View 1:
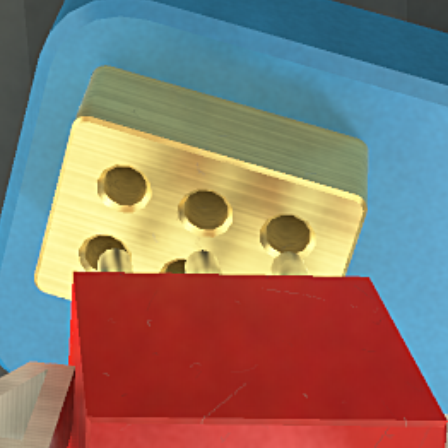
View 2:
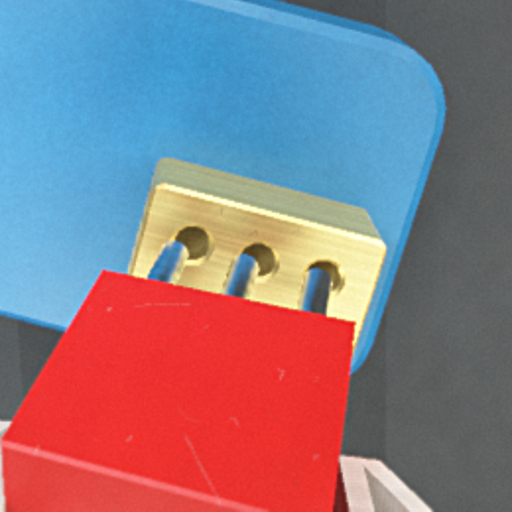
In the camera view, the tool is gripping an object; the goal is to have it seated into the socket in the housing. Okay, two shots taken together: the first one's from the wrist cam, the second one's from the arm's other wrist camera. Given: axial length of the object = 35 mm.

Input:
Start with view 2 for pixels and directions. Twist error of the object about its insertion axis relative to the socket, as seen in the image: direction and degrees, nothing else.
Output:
counterclockwise 11°
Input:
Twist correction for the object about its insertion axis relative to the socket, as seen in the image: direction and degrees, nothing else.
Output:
clockwise 11°
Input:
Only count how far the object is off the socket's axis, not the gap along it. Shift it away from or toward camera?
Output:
Away
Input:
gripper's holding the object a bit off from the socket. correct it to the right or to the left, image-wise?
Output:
to the right
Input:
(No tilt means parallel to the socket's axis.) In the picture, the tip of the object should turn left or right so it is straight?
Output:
left
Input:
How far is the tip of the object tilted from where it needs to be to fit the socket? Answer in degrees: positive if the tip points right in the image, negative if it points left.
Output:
+15°
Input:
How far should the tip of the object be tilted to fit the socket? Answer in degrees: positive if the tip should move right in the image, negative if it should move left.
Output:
-15°
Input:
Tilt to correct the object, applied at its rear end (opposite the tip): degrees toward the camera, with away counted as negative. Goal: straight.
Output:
9°
